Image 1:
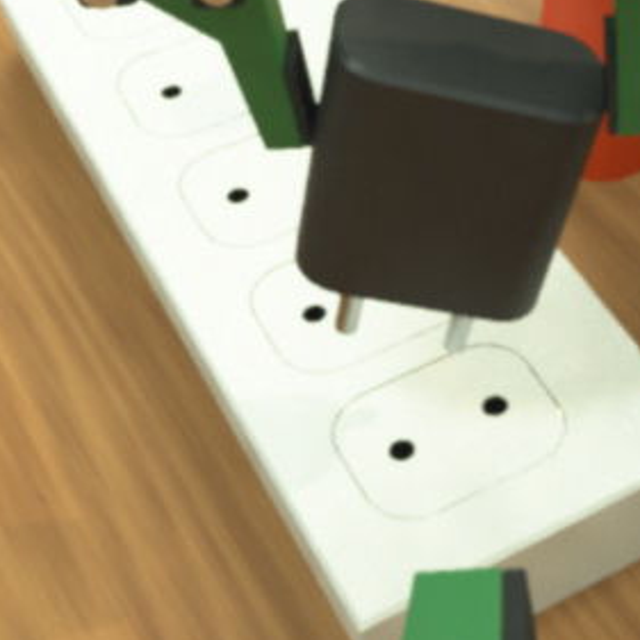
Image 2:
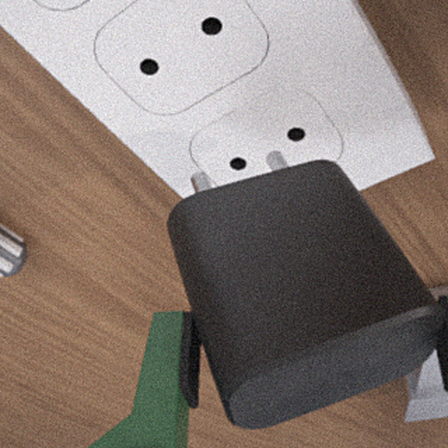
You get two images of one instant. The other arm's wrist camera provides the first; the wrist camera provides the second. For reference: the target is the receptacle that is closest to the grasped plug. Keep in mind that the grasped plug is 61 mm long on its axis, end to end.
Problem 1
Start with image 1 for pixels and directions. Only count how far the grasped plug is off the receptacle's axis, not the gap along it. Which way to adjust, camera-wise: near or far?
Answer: Near.
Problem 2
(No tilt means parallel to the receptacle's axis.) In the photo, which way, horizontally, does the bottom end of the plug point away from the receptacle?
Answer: Left
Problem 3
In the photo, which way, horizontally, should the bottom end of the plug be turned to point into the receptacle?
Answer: Right
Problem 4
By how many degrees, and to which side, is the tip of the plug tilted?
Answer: 18° to the left
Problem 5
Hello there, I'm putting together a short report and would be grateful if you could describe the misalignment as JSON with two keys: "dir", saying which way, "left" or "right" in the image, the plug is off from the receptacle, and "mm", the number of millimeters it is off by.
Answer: {"dir": "left", "mm": 5.2}
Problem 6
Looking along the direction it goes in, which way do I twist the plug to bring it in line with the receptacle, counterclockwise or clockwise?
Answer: Twist it 29° counterclockwise.
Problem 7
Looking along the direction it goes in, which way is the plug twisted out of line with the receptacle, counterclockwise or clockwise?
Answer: It's twisted 29° clockwise out of line.
